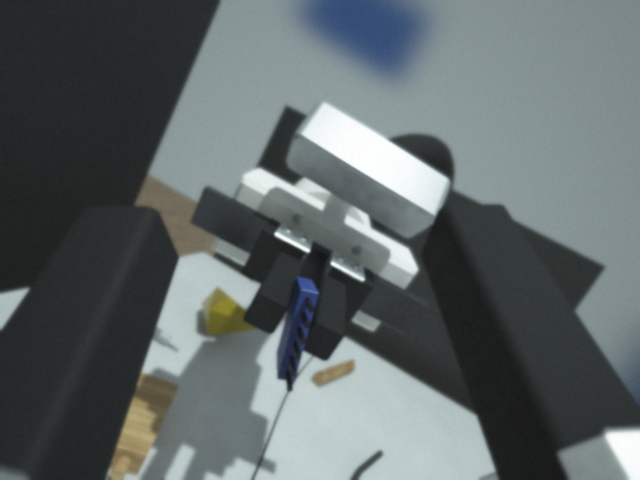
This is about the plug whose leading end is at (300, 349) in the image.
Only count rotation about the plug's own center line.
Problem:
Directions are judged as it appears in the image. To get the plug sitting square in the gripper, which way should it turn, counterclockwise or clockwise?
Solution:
clockwise
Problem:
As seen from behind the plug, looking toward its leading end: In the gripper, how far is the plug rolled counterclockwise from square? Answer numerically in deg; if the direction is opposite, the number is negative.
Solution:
-13
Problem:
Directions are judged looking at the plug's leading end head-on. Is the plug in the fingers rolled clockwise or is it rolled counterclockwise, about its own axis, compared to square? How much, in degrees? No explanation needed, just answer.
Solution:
counterclockwise, 13°
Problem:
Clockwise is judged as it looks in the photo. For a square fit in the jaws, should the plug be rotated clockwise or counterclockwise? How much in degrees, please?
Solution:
clockwise, 13°
